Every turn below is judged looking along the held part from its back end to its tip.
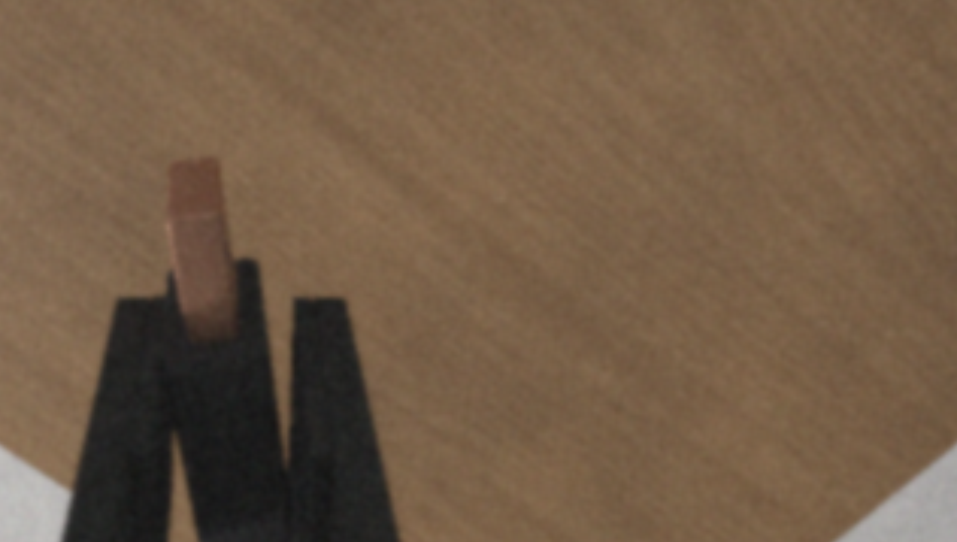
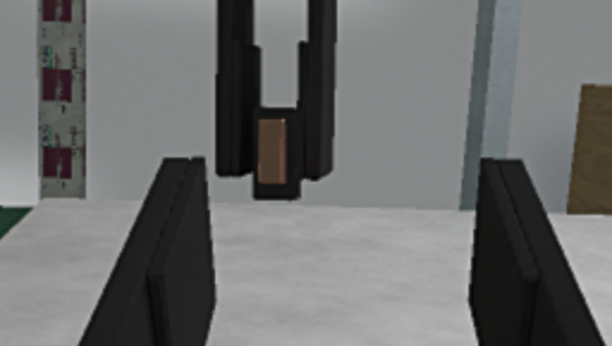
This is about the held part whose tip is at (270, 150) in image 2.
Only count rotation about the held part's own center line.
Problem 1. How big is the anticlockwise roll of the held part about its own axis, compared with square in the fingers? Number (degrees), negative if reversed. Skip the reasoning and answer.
-2
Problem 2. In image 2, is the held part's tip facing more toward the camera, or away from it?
toward
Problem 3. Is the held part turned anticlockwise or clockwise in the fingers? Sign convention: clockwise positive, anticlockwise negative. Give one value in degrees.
2
